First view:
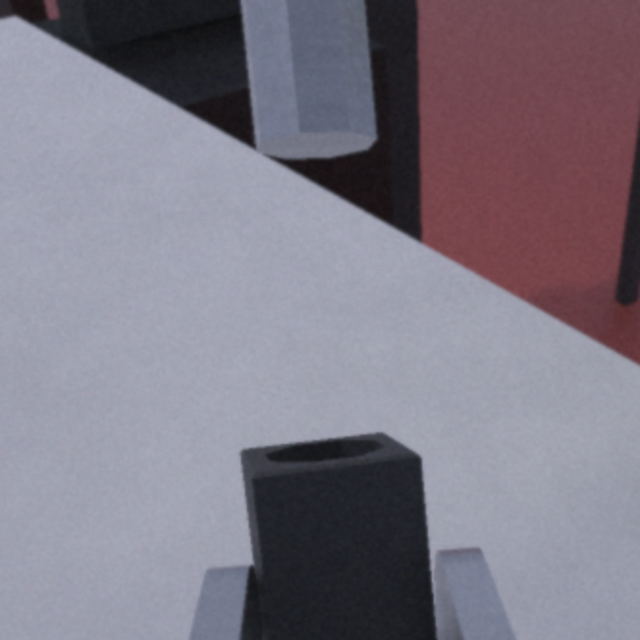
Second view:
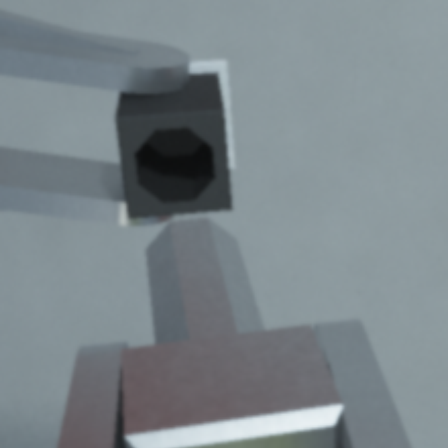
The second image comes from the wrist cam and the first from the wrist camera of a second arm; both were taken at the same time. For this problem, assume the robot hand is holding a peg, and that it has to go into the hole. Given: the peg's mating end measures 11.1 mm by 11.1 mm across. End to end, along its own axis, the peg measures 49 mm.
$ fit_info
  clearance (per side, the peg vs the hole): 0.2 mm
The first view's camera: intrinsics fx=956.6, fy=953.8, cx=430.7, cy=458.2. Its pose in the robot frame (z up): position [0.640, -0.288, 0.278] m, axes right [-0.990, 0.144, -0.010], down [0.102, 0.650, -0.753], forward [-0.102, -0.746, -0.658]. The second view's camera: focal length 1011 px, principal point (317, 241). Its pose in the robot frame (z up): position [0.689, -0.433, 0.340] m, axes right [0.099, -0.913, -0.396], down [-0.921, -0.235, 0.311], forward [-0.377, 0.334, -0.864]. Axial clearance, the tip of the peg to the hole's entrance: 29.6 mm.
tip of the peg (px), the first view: (316, 145)
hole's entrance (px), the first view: (324, 450)
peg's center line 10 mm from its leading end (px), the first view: (305, 38)
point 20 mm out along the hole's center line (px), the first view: (303, 247)
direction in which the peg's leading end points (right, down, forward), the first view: [0.09, 0.99, 0.12]
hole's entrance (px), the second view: (175, 165)
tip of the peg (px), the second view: (192, 261)
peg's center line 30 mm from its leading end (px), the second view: (219, 390)
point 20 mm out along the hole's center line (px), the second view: (175, 214)
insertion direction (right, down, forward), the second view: [-0.13, -0.39, 0.91]
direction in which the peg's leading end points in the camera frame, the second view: [-0.19, -0.39, 0.90]
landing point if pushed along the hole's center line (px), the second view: (189, 180)
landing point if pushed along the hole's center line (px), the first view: (346, 444)
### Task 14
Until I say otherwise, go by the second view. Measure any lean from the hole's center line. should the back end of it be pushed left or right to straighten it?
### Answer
left
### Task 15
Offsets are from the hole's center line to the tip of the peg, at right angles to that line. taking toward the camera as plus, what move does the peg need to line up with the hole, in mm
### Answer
+2.4 mm
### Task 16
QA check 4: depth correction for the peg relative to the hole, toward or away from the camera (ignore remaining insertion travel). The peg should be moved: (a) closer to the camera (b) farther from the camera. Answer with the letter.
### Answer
a
